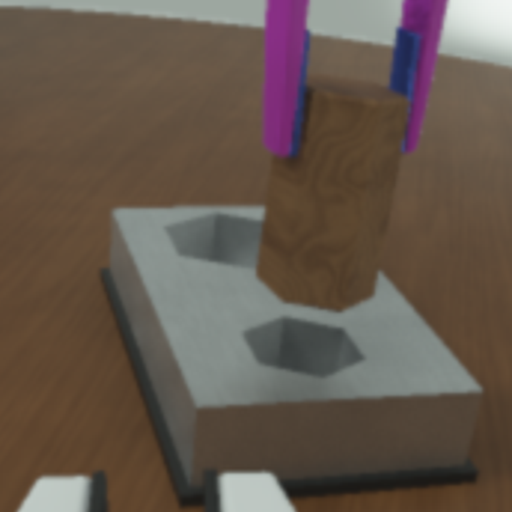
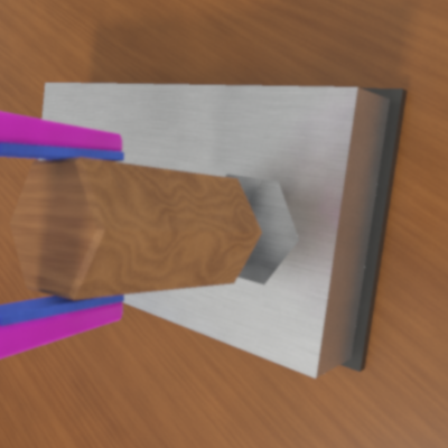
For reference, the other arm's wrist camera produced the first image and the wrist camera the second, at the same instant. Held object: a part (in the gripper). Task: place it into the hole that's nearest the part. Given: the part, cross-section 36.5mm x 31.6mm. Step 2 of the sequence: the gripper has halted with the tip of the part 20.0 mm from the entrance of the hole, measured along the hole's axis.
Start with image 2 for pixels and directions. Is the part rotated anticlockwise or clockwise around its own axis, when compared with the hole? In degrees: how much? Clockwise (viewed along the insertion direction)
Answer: 8° anticlockwise
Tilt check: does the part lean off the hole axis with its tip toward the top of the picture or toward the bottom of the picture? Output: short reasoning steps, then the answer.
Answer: Tip at (214, 229)
50 mm back along its center line: (91, 227)
If it were straight, that would be at (95, 239)
The difference has a component of 12.7 px toward the top of the picture
At about 4.05 px/mm, that's 12.7 / 4.05 = 3.1 mm
Its rear end leans asin(3.1 / 50) = 4° that way, so its tip points toward the bottom of the picture
So: Down
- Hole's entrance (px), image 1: (303, 345)
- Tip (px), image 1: (314, 289)
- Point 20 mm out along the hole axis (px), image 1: (310, 287)
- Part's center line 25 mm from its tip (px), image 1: (327, 211)
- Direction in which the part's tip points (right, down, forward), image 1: [-0.09, 0.84, 0.54]
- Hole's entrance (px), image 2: (245, 227)
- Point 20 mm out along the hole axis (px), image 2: (210, 230)
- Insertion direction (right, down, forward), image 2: [0.67, 0.00, 0.74]
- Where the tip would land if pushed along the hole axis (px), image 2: (248, 226)
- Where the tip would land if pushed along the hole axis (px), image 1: (306, 347)
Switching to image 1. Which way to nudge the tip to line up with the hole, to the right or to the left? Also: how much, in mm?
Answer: 1.0 mm left
